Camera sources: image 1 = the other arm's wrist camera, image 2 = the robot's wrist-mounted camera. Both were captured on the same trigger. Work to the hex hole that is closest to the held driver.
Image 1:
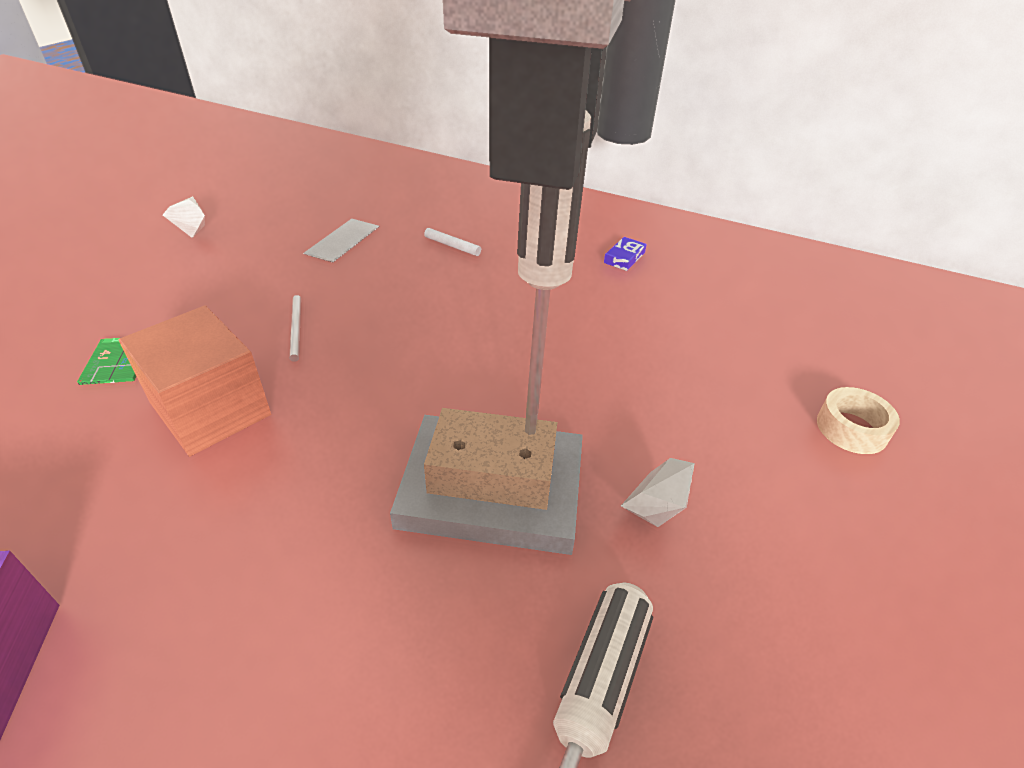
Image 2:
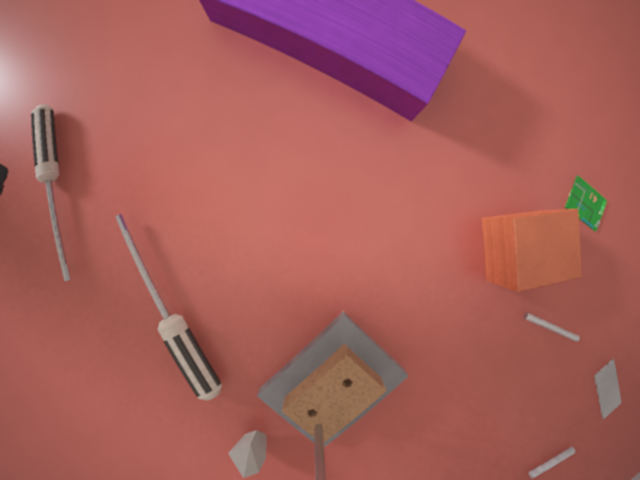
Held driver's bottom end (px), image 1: (530, 431)
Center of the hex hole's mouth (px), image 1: (525, 452)
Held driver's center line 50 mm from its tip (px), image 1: (540, 318)
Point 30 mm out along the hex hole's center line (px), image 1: (529, 393)
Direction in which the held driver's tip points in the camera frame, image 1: [-0.04, 0.77, 0.64]
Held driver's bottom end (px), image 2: (318, 426)
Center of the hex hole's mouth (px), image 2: (312, 413)
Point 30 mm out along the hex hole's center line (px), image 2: (311, 446)
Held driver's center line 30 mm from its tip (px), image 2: (320, 463)
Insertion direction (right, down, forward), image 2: [-0.01, -0.02, 1.00]
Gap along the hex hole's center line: 5.9 mm
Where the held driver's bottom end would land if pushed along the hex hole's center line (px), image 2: (318, 420)
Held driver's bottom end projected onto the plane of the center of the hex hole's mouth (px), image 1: (529, 442)
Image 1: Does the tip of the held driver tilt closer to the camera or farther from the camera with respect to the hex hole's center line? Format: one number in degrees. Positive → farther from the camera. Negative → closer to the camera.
-2
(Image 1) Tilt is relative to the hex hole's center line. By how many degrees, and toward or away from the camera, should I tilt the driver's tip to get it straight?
2 degrees, away from the camera.
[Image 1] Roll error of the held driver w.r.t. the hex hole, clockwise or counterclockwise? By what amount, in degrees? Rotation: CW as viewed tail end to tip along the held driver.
Clockwise, 7°
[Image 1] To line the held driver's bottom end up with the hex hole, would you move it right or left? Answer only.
Left
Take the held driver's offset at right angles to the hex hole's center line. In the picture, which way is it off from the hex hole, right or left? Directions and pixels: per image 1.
right
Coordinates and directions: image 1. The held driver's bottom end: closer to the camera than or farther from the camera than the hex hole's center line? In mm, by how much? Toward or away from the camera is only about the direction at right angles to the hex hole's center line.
Farther, 5.3 mm
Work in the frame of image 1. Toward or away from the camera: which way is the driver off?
Away from the camera
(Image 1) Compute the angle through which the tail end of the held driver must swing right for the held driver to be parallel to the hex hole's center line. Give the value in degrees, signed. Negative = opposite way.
-1
